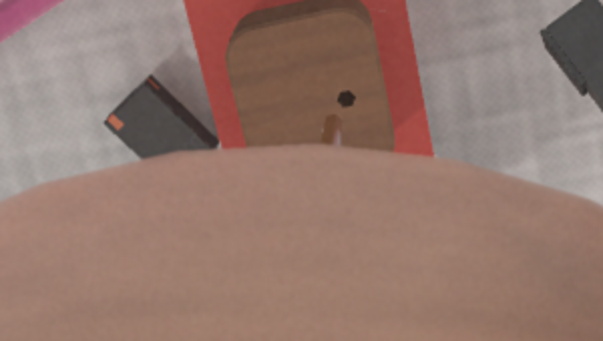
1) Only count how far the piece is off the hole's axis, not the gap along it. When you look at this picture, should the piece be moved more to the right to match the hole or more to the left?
right

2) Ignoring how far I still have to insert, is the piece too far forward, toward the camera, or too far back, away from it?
It's too far forward.
